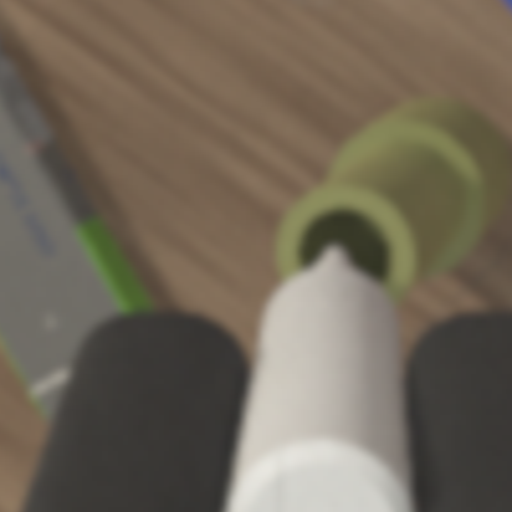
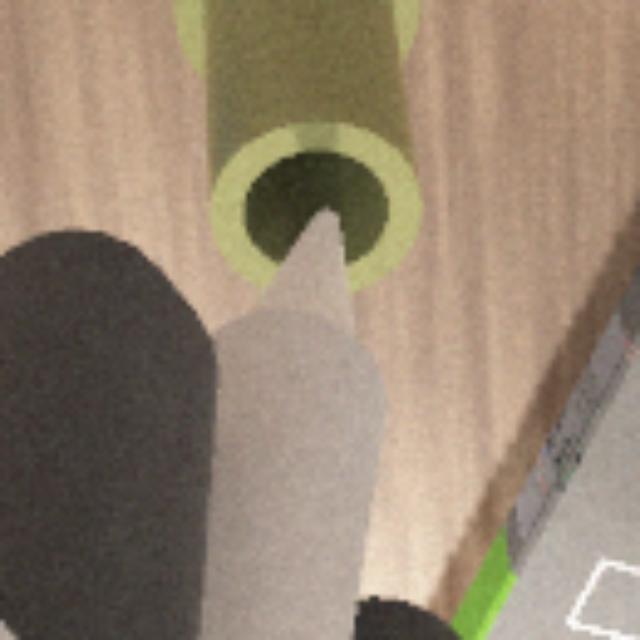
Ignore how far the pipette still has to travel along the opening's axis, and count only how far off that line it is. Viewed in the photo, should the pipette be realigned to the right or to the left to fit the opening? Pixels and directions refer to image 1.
Right

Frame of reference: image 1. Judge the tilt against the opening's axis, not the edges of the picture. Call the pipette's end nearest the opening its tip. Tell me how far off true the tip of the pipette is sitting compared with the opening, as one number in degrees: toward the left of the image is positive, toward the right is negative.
14°

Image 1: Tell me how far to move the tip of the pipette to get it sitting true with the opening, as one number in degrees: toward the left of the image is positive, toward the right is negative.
-14°

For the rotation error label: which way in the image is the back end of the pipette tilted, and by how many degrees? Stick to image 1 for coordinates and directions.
Right, 14°
